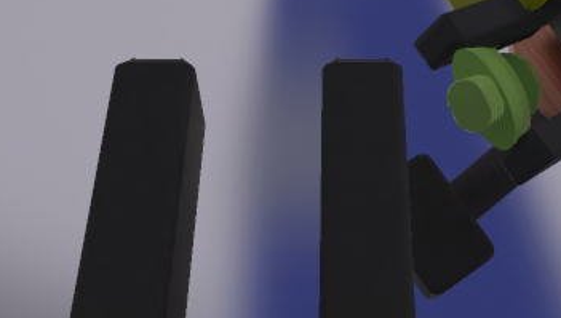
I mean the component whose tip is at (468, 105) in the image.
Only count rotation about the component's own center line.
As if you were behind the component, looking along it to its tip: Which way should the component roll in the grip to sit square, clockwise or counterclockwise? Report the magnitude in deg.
Clockwise, 11°
